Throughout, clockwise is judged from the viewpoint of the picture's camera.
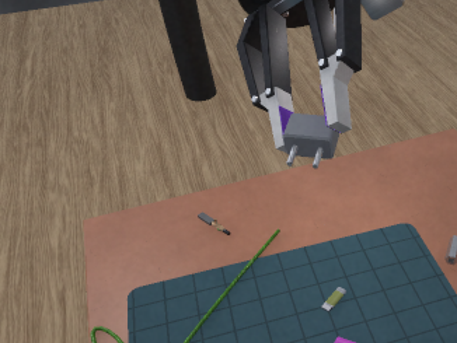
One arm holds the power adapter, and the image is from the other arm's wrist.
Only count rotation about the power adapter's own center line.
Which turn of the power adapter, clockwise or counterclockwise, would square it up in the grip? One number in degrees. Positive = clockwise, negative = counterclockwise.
-30
